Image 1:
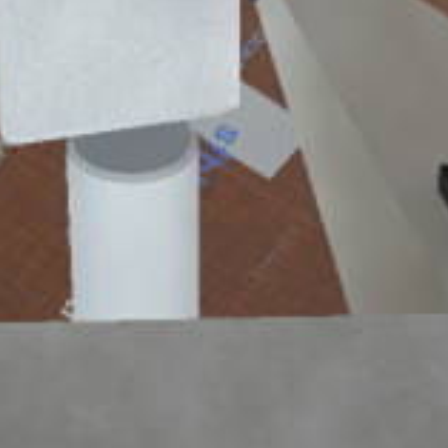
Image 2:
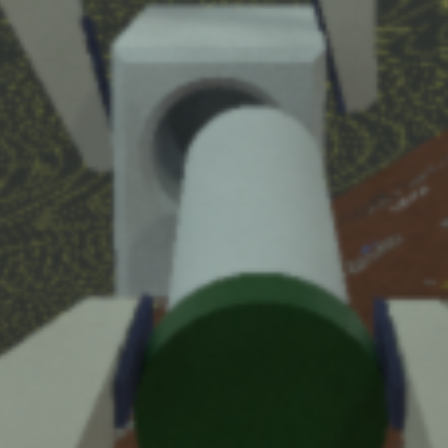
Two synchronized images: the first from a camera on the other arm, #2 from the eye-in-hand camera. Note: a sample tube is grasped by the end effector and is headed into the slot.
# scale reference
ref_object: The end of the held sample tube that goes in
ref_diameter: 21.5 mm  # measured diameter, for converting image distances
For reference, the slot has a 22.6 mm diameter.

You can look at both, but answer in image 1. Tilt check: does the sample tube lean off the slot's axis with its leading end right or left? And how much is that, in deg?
0 deg
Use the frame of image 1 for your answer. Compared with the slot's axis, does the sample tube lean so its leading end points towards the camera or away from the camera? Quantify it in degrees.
towards, 5 deg
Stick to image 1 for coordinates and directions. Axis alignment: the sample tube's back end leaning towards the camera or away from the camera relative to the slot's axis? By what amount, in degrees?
away, 5 deg
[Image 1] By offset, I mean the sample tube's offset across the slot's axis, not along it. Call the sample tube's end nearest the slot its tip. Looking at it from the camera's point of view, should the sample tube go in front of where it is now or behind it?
front
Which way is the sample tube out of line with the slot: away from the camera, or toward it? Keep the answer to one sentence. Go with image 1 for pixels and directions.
It is out of line away from the camera.
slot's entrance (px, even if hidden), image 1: (95, 82)
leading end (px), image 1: (132, 137)
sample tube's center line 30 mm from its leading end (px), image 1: (135, 289)
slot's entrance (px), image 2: (218, 155)
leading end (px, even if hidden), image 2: (253, 170)
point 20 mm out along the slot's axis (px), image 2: (213, 183)
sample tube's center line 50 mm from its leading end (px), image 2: (257, 291)
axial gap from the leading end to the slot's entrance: 10.5 mm
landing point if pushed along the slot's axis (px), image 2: (255, 156)
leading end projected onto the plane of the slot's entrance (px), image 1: (131, 77)
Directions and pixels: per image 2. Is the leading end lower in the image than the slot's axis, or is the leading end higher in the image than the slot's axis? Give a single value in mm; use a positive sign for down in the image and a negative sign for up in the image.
0.2
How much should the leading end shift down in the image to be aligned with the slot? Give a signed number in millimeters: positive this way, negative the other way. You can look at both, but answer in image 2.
-0.2
